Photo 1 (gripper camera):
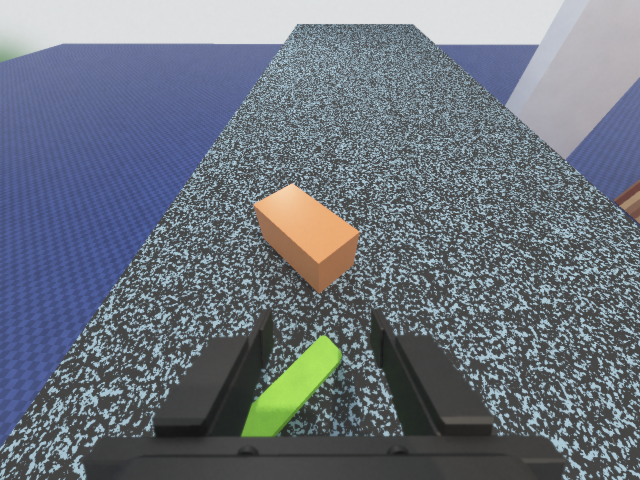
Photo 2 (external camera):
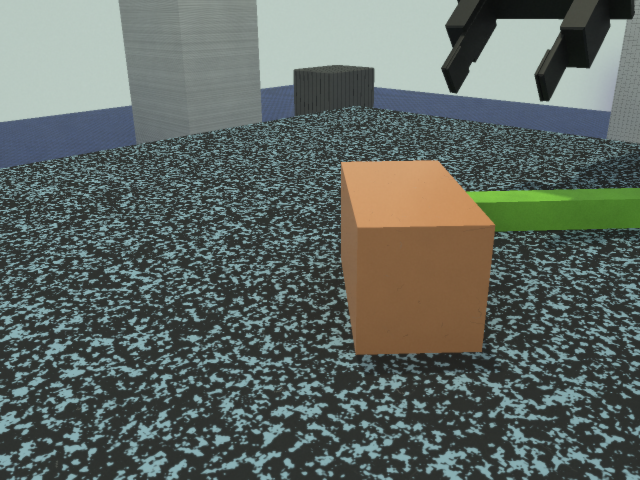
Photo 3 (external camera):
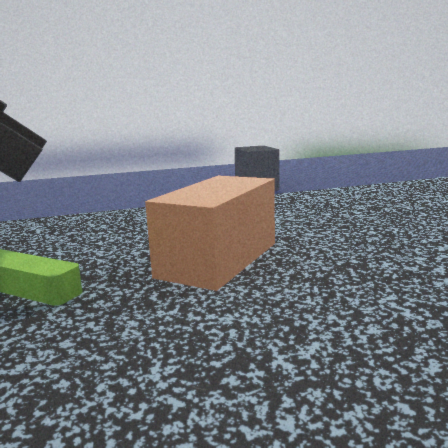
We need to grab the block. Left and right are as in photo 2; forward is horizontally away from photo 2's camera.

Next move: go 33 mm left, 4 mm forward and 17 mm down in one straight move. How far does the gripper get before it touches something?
All the way
